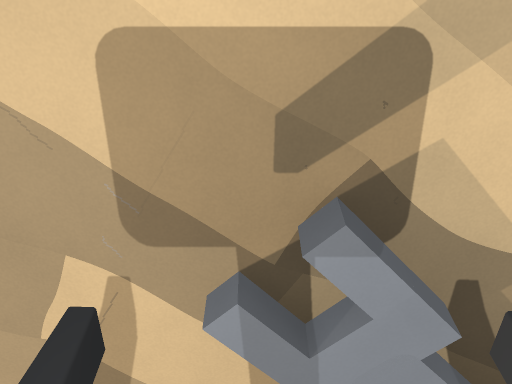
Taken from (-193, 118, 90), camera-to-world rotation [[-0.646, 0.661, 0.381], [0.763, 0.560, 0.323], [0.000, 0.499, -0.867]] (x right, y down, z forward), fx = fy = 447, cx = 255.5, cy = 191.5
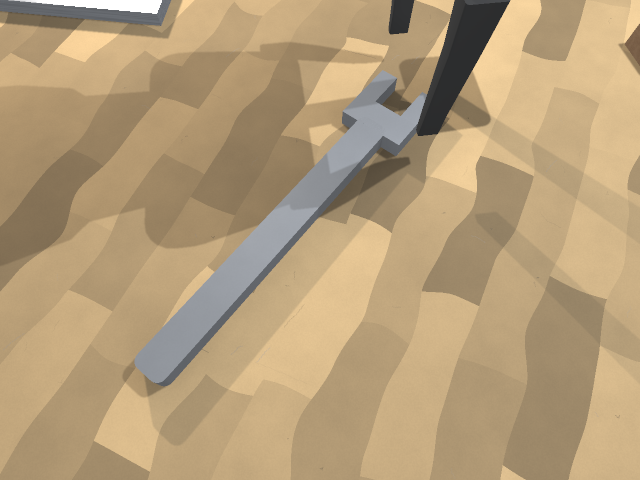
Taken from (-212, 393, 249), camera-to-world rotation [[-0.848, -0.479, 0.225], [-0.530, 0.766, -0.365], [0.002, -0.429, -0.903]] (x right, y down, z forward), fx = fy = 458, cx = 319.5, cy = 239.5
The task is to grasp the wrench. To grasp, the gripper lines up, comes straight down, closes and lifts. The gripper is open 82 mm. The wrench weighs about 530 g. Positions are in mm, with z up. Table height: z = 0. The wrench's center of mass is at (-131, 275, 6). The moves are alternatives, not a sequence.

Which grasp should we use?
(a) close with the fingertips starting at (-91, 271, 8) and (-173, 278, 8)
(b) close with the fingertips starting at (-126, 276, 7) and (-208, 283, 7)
(a)

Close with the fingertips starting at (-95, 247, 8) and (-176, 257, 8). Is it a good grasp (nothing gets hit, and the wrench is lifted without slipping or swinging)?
Yes
